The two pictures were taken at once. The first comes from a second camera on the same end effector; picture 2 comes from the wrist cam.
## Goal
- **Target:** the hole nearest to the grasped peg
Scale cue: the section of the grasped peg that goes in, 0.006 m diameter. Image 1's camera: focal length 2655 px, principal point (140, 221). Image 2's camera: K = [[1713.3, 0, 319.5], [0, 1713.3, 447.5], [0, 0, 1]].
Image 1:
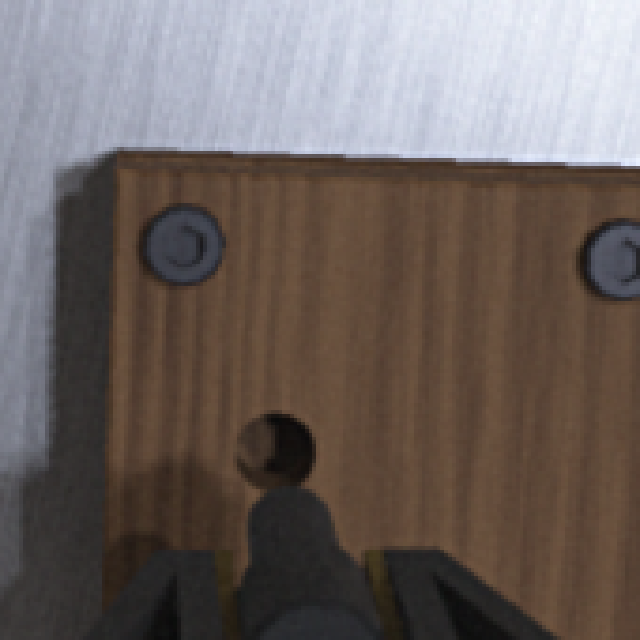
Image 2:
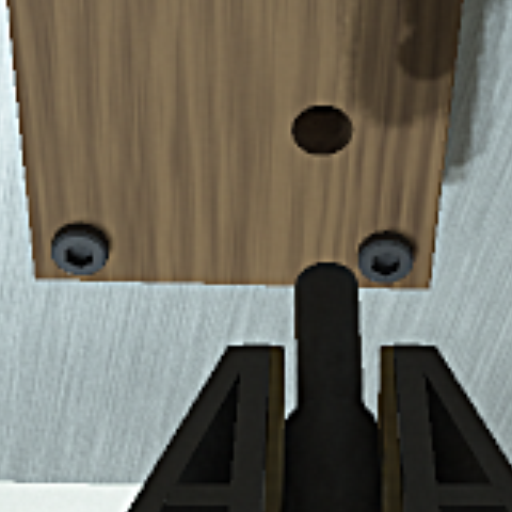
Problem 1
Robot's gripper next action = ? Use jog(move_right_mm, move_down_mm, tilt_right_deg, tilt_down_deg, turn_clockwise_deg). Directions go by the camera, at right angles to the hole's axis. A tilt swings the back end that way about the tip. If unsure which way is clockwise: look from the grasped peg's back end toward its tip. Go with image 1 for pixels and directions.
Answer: jog(0.2, 0.0, 0, 0, 0)
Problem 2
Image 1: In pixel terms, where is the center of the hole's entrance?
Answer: (275, 452)
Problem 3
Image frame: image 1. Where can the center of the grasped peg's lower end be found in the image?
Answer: (289, 526)
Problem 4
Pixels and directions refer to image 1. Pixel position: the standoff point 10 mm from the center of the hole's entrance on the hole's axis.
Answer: (281, 481)
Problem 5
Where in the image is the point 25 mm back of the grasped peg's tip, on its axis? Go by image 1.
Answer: (308, 626)
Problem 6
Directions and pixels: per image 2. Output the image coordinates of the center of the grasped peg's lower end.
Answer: (326, 283)
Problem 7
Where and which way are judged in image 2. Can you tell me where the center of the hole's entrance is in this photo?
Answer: (322, 130)
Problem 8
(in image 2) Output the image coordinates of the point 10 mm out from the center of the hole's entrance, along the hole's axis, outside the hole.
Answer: (323, 189)
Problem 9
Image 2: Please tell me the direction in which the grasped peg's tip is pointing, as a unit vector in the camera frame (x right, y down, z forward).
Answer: [-0.02, -0.72, 0.70]
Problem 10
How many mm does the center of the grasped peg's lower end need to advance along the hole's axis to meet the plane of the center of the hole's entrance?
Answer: 24.3 mm
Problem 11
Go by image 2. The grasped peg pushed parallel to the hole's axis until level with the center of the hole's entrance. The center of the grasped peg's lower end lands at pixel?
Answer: (323, 130)
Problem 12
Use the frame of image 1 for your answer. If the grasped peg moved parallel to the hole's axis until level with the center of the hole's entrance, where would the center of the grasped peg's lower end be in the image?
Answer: (273, 452)
